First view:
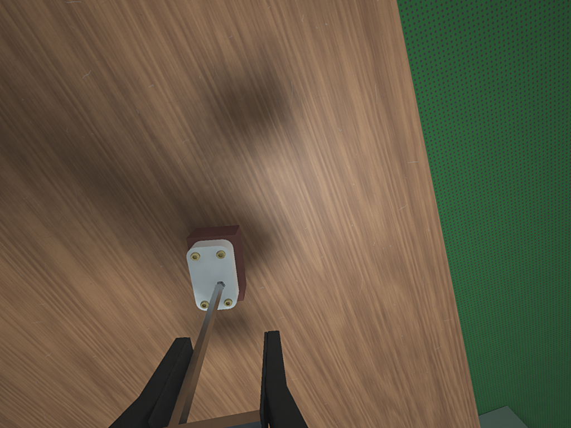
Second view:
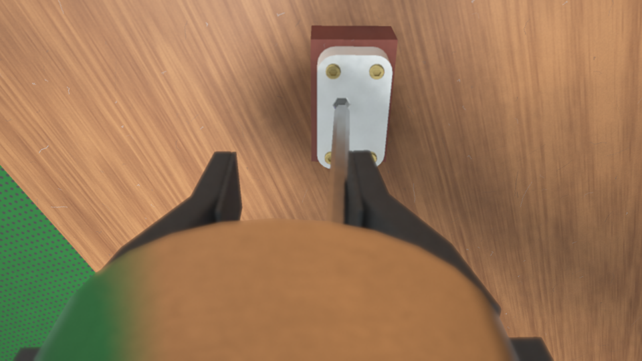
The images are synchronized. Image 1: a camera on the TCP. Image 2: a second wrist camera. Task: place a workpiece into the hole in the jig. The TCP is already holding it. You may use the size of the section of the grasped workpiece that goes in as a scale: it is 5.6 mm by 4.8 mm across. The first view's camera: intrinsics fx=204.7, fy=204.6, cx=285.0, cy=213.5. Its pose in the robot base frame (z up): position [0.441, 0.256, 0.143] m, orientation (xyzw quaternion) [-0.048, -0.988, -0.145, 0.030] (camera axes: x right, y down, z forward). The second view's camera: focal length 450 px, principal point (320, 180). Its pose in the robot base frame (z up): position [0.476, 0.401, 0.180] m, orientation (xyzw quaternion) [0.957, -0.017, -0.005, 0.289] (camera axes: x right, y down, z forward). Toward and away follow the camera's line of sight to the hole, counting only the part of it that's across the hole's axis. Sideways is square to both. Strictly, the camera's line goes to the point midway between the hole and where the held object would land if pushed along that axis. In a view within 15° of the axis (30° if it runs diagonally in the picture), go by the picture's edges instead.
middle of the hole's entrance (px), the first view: (220, 285)
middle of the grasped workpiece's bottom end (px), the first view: (219, 287)
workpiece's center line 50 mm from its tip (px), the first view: (195, 363)
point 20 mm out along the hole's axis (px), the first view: (211, 308)
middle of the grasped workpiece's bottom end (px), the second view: (342, 110)
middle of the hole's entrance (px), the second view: (341, 105)
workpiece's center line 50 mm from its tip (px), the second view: (338, 194)
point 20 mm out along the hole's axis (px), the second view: (344, 130)
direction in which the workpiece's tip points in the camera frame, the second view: [0.06, -0.58, 0.82]
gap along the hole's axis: 3 mm
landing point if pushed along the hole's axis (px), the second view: (341, 107)
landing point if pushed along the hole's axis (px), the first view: (220, 284)
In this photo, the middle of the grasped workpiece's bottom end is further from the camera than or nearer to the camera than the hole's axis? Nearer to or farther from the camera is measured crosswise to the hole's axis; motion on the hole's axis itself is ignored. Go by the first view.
nearer
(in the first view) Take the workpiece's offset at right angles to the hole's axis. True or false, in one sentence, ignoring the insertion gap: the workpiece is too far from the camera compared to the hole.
False, it is not too far from the camera.
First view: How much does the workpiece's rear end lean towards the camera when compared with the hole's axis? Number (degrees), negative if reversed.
3
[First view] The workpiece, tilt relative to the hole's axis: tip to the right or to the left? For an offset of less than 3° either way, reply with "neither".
neither
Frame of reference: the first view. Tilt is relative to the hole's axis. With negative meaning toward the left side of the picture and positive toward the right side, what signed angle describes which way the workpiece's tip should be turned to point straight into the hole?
+2°
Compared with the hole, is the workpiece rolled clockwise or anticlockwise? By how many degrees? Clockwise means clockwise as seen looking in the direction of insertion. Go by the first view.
0°
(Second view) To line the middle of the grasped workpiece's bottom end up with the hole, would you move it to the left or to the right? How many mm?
0 mm
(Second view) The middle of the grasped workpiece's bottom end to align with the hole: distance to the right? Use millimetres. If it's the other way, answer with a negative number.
0
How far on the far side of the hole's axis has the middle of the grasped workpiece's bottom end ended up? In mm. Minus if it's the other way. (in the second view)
1
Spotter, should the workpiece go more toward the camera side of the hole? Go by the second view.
Yes
